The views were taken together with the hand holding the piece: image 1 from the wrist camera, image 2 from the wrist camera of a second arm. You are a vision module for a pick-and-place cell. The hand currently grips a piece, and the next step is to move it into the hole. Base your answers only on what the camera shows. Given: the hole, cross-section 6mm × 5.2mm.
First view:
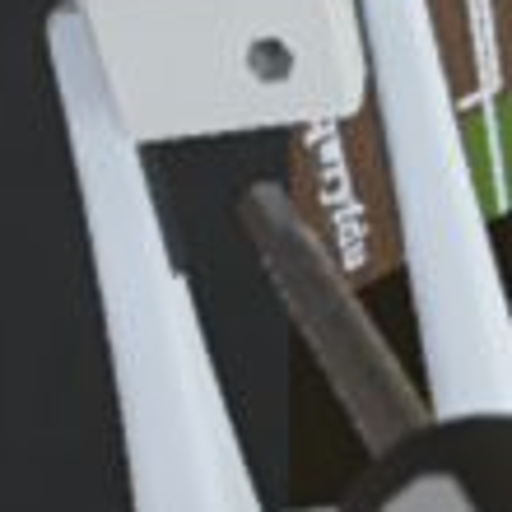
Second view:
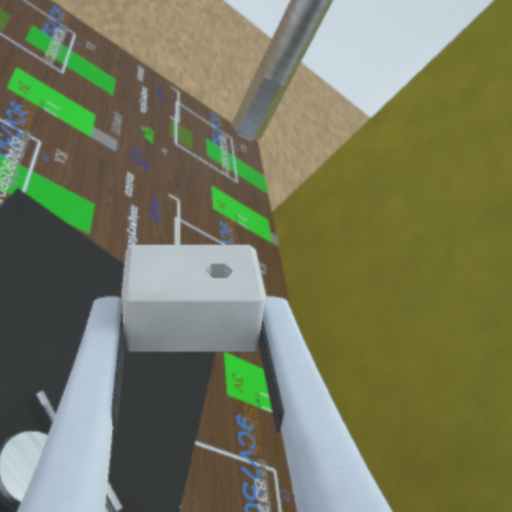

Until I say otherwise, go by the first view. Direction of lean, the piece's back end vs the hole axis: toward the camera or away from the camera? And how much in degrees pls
toward, 10 deg

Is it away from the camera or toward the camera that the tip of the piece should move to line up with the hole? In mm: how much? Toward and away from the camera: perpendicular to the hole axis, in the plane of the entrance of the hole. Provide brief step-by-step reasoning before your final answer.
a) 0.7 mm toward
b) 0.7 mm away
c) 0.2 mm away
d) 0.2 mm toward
The first view: tip at [263, 206], hole at [269, 60]
The second view: tip at [244, 133], hole at [219, 270]
Let g be the gap along the axis, d the offset away from the first view's camera, and s the offset to the right in the first view
s ≈ 2.8 mm
In the first view it looks 13.8 mm out along the axis: 0.43 g + 0.9 d - 0.01 s = 13.8
In the second view it looks 23.7 mm out along the axis: 0.8 g - 0.57 d - 0.19 s = 23.7
Solving: g = 30.8 mm, d = 0.7 mm
Answer: a

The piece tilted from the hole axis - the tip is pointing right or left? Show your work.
Tip at [263, 206]
50 mm back along its center line: [413, 454]
If it were straight, that would be at [197, 504]
The difference has a component of 196.7 px right
At about 12.11 px/mm, that's 196.7 / 12.11 = 16.2 mm
Its back end leans asin(16.2 / 50) = 19° that way, so its tip points left
Answer: left

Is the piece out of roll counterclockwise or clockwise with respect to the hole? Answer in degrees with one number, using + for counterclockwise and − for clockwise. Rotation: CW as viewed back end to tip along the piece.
-12
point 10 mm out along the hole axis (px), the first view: [260, 100]
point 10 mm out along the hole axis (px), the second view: [222, 230]
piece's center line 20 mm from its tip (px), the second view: [305, 12]
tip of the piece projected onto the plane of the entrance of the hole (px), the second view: [230, 276]
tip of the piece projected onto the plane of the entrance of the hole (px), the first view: [292, 73]

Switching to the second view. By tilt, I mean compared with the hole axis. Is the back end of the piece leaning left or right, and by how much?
Right, 21°

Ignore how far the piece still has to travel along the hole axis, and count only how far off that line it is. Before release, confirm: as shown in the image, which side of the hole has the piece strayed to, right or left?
Right

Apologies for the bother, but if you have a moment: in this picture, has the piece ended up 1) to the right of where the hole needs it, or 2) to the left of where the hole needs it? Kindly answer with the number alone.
1
